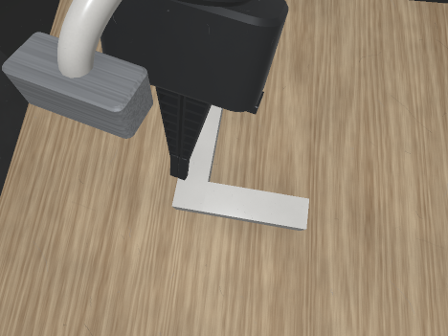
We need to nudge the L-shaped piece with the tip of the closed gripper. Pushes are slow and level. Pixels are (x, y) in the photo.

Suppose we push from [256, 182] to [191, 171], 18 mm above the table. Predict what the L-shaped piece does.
It slides along with almost no turn.
